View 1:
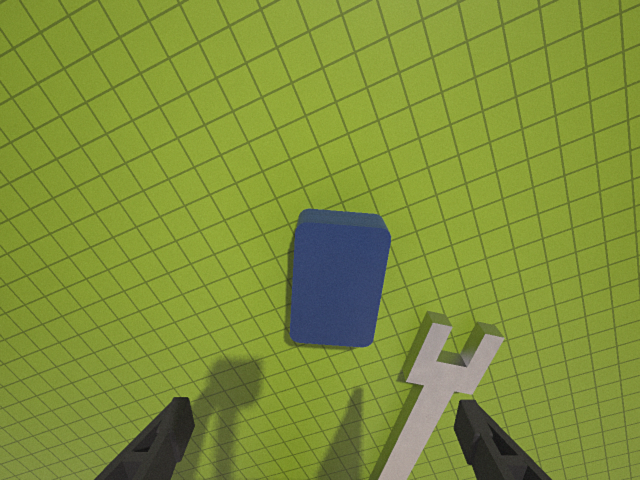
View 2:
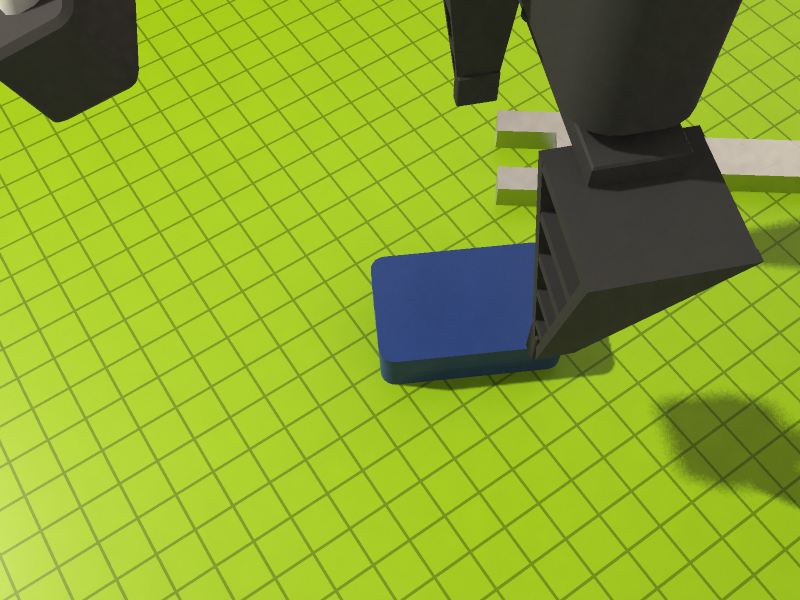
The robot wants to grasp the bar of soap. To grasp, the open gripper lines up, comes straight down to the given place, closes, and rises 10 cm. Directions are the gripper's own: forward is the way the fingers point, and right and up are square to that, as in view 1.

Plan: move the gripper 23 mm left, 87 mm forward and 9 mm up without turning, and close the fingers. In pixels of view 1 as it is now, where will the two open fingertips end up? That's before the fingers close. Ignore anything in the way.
(204, 276) and (366, 276)

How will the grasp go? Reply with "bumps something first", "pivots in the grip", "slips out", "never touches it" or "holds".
bumps something first
